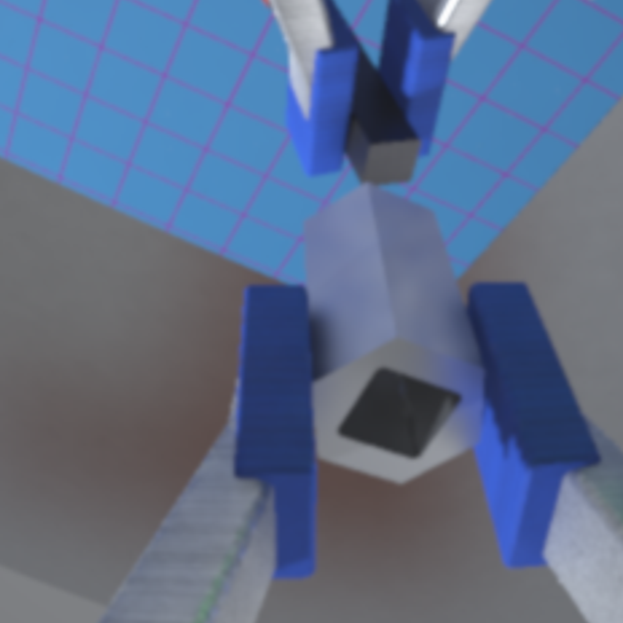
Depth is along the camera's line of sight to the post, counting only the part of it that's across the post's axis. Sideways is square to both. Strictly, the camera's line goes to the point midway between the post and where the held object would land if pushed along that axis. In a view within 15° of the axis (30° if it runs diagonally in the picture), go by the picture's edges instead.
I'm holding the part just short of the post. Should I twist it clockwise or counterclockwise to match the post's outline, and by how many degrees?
Counterclockwise, 21.1 degrees.
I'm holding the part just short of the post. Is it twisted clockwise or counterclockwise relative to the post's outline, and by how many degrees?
Clockwise, 21.1 degrees.
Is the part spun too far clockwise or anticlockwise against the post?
clockwise
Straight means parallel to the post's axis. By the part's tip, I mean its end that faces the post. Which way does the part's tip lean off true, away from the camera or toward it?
Away
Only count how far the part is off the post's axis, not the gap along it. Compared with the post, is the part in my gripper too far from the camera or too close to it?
It's too close to the camera.
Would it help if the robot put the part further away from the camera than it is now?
Yes
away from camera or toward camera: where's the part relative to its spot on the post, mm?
toward camera, 17 mm
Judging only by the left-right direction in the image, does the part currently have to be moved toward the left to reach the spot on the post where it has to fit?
No
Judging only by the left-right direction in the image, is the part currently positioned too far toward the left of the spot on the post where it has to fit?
Yes
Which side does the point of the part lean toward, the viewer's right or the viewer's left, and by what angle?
The viewer's right, 7.0°
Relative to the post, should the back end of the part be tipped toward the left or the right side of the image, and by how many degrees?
Toward the right side, 7.0 degrees
